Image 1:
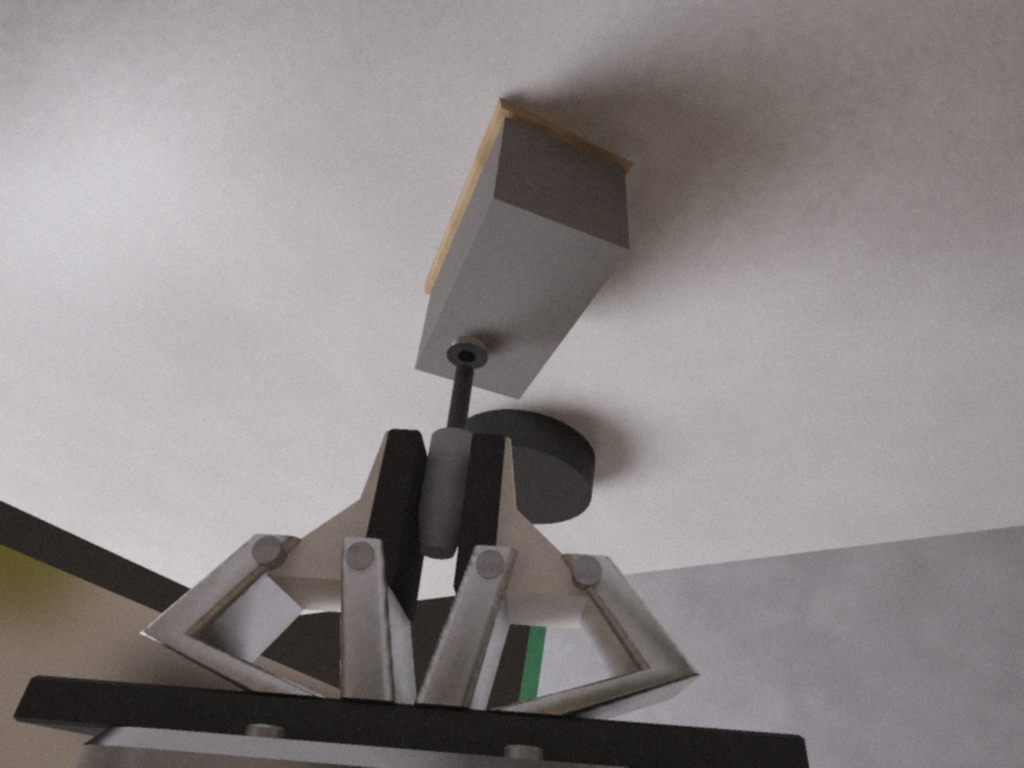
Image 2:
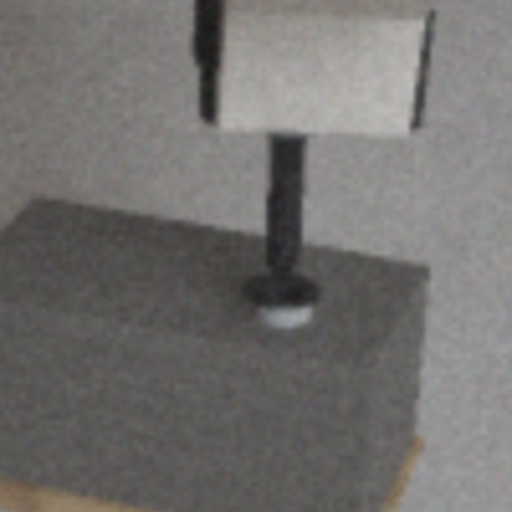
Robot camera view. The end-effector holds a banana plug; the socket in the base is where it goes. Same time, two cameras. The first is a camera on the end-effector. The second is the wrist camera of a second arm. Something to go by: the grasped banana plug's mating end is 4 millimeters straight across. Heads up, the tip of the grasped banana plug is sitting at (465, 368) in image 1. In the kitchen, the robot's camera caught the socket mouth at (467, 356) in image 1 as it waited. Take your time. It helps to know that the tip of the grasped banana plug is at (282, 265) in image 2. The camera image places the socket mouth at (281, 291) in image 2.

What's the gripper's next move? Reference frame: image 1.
It's lined up and straight, so slide it straight in.
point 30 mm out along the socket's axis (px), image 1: (448, 478)
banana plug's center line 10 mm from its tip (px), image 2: (285, 186)
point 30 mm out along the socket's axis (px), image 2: (290, 46)
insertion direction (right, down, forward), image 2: [-0.03, 0.80, 0.60]
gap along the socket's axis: 3.3 mm
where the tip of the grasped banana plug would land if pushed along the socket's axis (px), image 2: (281, 291)
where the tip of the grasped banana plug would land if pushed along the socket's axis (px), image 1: (467, 356)

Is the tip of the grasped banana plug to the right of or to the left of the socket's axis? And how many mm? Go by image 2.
0.0 mm
